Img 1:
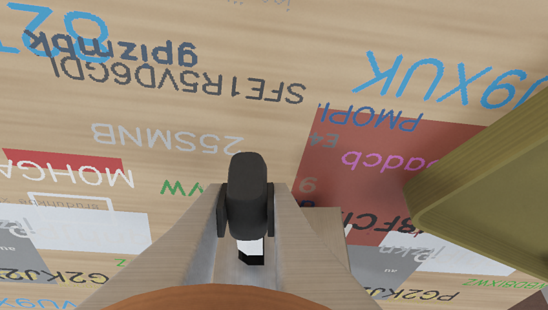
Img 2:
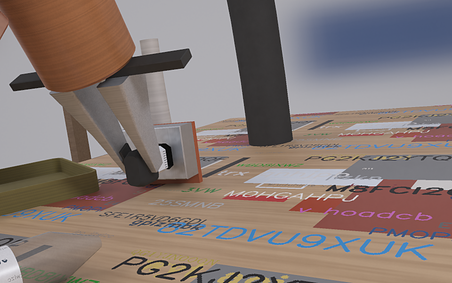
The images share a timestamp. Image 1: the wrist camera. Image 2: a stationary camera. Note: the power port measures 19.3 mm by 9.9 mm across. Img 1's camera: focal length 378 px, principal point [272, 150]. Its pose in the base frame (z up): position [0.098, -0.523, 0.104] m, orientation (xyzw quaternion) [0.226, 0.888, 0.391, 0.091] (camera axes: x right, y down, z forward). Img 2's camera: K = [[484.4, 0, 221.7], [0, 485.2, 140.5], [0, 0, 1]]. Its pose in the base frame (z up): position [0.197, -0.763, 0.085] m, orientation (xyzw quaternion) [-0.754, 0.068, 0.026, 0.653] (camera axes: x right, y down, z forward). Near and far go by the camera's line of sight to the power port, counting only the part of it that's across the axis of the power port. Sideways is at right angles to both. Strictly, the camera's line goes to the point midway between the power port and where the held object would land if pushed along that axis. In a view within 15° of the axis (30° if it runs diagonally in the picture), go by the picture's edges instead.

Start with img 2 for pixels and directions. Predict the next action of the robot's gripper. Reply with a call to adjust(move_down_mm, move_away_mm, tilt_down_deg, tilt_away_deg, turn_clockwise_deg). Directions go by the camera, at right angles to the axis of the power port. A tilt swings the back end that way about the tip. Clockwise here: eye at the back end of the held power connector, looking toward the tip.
adjust(0.0, 0.1, 0, 0, 0)
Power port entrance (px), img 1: [251, 242]
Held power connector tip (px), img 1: [250, 233]
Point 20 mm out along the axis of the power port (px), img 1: [249, 216]
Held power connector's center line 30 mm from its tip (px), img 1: [247, 188]
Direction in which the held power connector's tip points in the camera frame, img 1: [0.00, 0.68, 0.73]
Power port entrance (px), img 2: [166, 156]
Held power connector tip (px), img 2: [161, 158]
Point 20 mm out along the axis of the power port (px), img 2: [152, 162]
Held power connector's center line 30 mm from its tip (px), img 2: [138, 168]
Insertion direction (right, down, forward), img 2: [0.41, -0.19, 0.89]
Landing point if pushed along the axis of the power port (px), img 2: [166, 156]
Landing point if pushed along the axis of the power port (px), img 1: [251, 242]
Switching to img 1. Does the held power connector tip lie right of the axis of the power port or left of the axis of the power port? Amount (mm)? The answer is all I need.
0 mm
